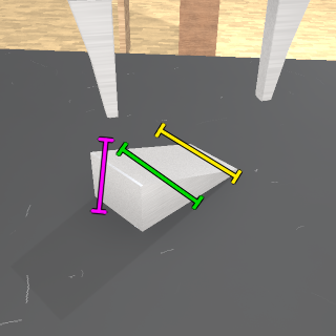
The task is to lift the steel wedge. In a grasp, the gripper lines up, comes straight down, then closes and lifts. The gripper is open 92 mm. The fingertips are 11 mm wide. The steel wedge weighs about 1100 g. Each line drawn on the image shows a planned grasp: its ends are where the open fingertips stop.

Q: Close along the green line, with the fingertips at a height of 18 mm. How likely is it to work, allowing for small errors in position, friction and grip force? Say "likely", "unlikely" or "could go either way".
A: likely
